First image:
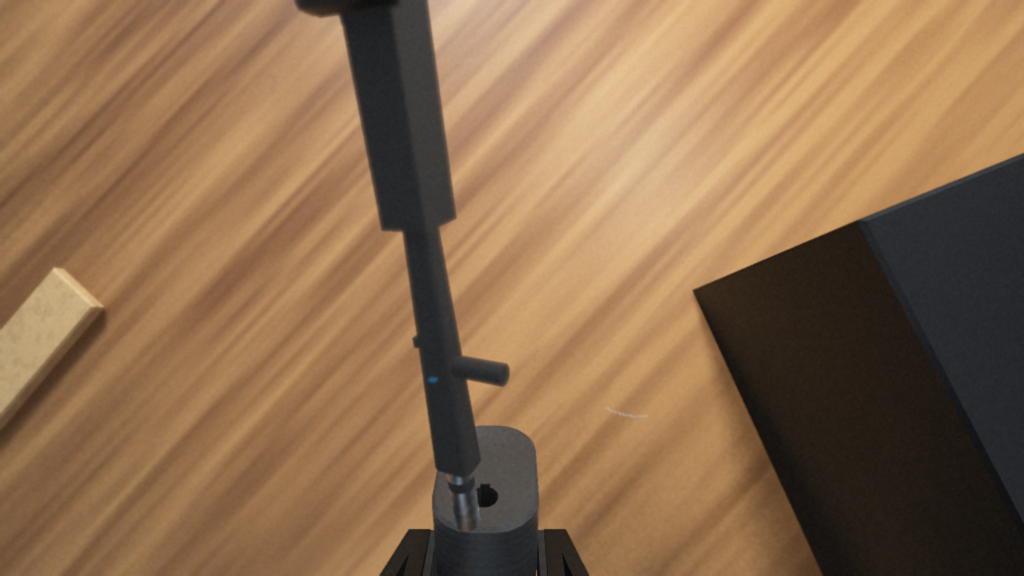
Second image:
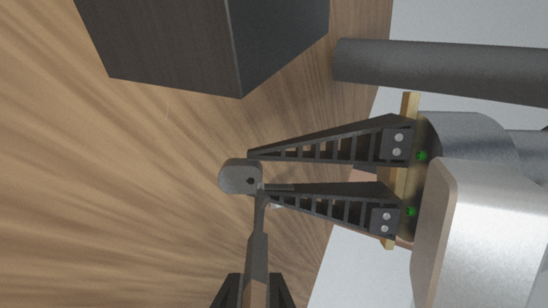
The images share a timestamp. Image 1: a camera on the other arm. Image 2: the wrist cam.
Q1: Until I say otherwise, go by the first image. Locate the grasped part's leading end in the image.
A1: (467, 521)

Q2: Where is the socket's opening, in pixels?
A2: (484, 496)

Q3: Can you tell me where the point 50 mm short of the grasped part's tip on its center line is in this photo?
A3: (413, 182)

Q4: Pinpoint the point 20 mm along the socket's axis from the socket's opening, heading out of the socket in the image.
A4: (481, 389)

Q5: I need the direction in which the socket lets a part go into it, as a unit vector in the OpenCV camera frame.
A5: [0.00, 0.93, 0.38]

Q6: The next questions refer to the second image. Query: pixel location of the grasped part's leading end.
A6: (260, 185)

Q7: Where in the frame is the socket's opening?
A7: (250, 181)

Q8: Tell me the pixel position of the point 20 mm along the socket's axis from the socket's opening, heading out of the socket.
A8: (248, 195)

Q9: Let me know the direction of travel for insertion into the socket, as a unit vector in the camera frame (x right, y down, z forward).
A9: [-0.02, -0.27, 0.96]

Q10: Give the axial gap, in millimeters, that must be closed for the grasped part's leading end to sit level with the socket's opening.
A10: 1 mm

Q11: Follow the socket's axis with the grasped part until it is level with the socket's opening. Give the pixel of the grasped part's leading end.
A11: (260, 184)

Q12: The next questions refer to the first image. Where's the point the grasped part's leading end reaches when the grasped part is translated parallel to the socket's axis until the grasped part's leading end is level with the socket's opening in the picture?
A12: (468, 525)

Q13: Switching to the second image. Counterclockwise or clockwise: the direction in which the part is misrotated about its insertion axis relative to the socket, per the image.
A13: clockwise

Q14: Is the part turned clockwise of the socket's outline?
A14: Yes.

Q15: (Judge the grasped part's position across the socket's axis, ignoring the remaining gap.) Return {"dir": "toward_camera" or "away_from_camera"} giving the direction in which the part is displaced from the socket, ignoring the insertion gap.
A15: {"dir": "away_from_camera"}

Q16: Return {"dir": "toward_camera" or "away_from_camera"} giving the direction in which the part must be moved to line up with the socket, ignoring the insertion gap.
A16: {"dir": "toward_camera"}

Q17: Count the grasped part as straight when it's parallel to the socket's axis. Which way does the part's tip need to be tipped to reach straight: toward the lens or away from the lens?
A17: Away from the lens, by 5°.

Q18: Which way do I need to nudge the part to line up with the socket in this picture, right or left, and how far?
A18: Left, 6 mm

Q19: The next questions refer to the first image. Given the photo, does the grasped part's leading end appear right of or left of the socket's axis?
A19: Left

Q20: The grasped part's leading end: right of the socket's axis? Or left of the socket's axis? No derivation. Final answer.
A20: Left
